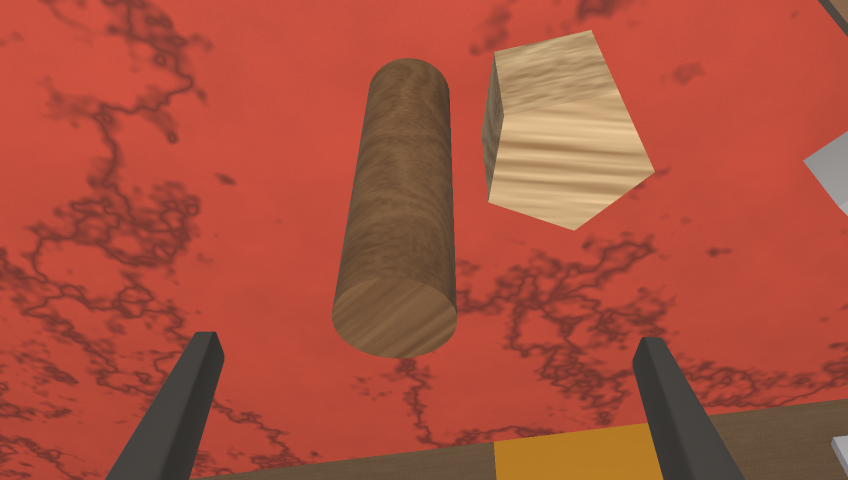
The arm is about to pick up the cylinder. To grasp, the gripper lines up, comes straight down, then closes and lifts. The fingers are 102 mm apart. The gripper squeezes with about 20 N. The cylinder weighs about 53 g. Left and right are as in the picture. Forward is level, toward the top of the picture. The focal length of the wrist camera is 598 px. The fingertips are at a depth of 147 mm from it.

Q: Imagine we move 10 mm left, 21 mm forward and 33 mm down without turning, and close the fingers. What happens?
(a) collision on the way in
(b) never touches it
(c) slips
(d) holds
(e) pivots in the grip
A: c

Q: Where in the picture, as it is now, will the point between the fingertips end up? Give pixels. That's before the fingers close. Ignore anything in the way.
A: (392, 194)

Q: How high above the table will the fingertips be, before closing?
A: 87 mm

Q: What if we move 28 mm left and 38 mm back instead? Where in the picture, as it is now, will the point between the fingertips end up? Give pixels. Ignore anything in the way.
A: (329, 425)

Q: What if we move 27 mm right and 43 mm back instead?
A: (517, 436)

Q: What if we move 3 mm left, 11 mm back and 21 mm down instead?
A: (417, 309)

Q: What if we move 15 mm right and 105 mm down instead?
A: (470, 119)
